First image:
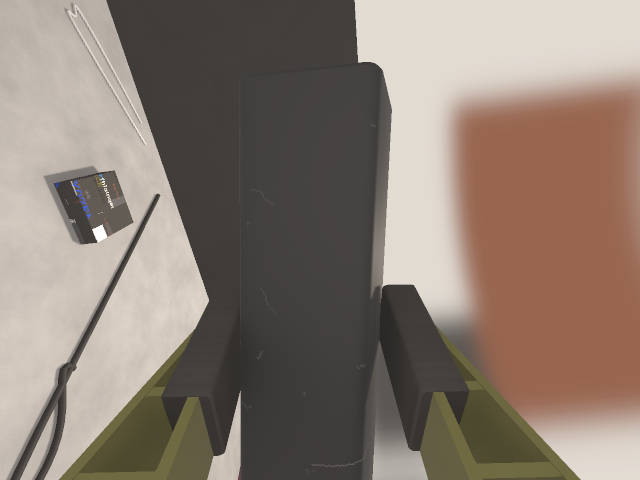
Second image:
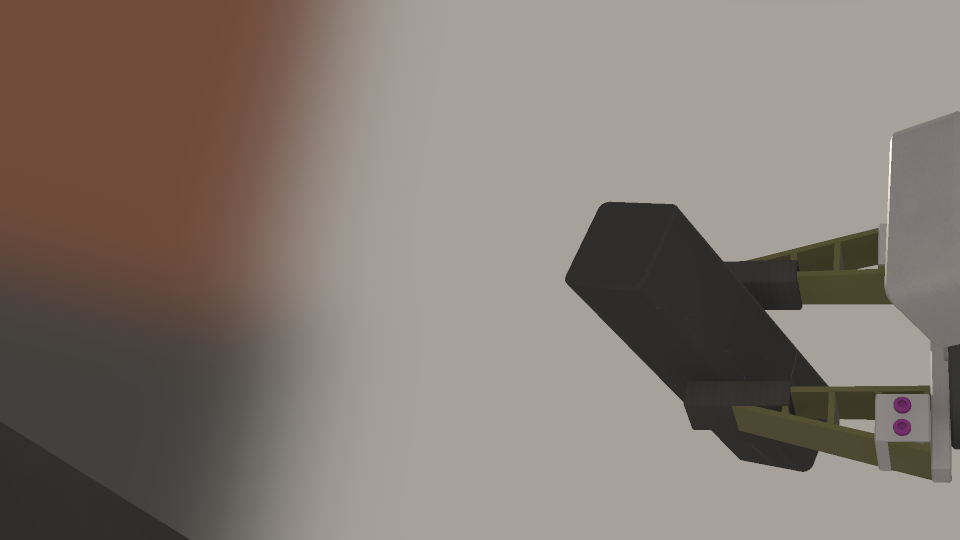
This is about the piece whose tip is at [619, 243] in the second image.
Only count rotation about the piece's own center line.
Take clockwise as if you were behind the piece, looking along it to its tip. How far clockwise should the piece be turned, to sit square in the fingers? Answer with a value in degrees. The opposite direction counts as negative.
18

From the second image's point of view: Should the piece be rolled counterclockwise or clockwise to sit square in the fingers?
counterclockwise
